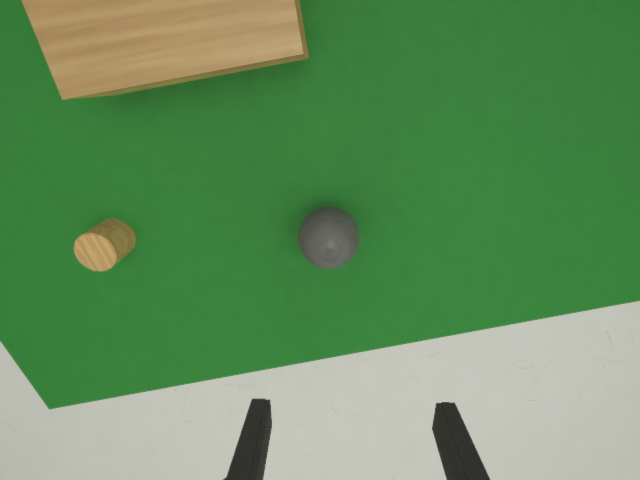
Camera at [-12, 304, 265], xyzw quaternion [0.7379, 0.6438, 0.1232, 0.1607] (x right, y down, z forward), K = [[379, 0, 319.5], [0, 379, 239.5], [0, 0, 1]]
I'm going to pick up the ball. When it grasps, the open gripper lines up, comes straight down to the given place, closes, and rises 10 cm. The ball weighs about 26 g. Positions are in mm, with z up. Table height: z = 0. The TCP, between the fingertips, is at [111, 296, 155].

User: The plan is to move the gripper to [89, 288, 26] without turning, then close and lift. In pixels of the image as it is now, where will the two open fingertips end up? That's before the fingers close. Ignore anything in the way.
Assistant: [280, 237] and [373, 238]

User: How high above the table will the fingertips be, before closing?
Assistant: 26 mm

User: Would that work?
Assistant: Yes.

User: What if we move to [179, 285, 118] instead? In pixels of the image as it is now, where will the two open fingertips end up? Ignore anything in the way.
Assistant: [284, 449] and [399, 451]

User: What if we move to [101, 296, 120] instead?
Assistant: [278, 335] and [414, 337]

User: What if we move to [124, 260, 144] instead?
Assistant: [199, 421] and [343, 424]

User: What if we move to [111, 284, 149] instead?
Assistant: [245, 402] and [400, 405]

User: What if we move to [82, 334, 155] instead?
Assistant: [358, 345] and [538, 348]

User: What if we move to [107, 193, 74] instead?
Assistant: [123, 313] and [227, 314]

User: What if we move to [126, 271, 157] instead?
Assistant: [217, 447] and [372, 451]
